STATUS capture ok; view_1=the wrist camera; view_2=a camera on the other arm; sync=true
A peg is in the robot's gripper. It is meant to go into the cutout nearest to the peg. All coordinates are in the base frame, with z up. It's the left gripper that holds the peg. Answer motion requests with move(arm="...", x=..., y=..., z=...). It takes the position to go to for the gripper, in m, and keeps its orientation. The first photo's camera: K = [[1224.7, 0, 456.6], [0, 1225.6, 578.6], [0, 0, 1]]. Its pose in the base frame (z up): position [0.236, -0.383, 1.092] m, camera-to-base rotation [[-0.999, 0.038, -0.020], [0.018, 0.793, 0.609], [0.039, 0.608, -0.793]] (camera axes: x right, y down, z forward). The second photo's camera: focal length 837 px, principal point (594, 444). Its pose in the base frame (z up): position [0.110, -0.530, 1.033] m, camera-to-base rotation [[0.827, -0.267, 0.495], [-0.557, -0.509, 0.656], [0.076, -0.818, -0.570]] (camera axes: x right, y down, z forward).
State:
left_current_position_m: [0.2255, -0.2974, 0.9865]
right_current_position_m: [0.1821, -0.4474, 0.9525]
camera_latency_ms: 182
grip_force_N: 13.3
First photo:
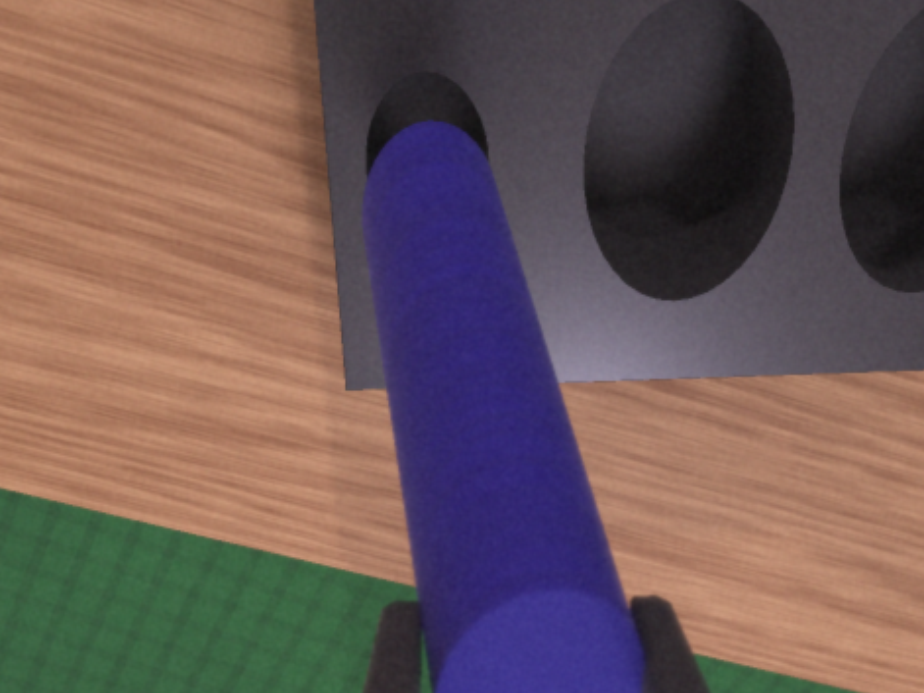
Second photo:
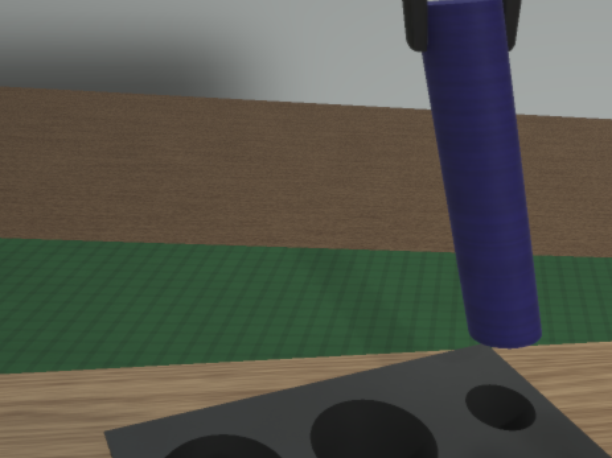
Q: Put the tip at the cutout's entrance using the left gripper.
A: move(arm="left", x=0.2255, y=-0.2952, z=0.9552)

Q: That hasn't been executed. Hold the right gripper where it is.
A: move(arm="right", x=0.1821, y=-0.4474, z=0.9525)
